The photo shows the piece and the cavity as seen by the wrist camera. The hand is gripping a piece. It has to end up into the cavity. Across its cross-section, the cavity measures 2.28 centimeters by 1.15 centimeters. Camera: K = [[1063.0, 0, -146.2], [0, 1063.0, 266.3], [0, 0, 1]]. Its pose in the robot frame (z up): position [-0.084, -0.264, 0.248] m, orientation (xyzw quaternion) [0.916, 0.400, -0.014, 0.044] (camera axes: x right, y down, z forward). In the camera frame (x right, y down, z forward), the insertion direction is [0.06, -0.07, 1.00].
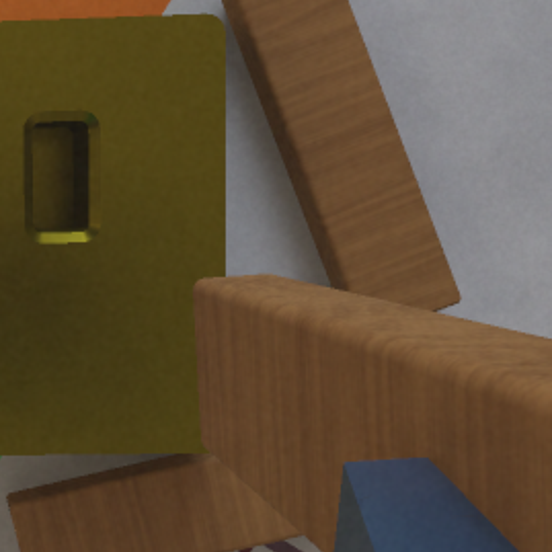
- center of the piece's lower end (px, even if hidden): (238, 362)
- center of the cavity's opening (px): (62, 177)
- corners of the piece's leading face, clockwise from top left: (197, 283), (272, 278), (280, 439), (205, 444)
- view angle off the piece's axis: 19 deg
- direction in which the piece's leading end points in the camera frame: [0.06, -0.07, 1.00]
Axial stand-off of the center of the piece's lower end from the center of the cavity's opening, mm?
Unclear from nearly end-on: probably 70 to 93 mm. A look from the side would help.
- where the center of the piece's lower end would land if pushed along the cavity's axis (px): (117, 297)
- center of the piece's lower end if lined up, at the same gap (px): (149, 167)
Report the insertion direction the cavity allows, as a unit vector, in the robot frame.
[0.00, 0.00, -1.00]
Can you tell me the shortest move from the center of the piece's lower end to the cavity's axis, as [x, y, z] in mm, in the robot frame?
[-26.0, 8.3, 0.0]
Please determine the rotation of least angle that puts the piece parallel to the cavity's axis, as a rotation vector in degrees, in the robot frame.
[0, 0, 0]
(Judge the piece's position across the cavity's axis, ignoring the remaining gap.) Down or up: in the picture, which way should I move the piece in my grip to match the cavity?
up
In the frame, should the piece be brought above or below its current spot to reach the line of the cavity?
Above
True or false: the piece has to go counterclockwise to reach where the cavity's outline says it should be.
False.
